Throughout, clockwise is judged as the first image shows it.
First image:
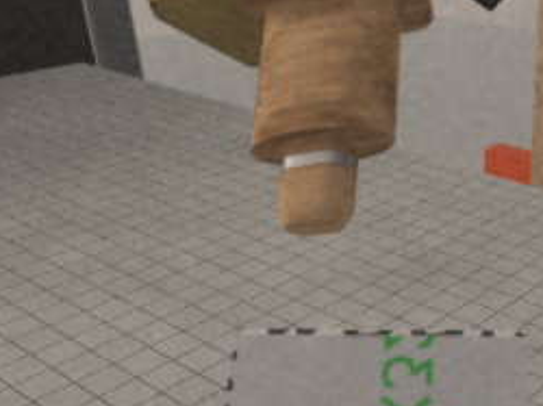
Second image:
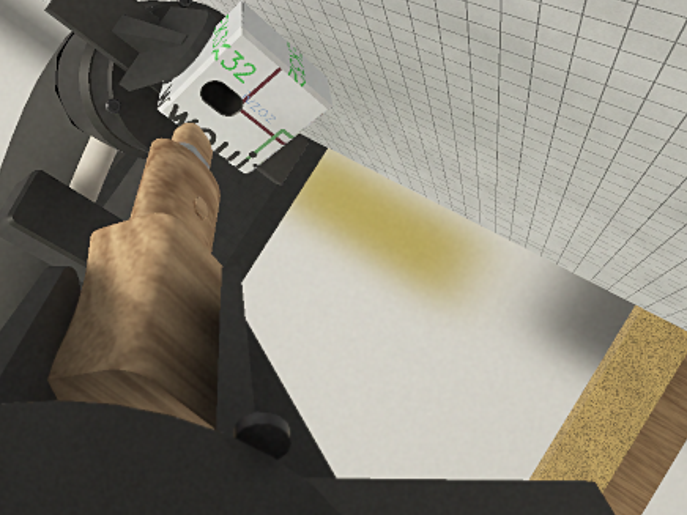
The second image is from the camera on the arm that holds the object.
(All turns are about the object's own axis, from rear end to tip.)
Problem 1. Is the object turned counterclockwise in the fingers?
no
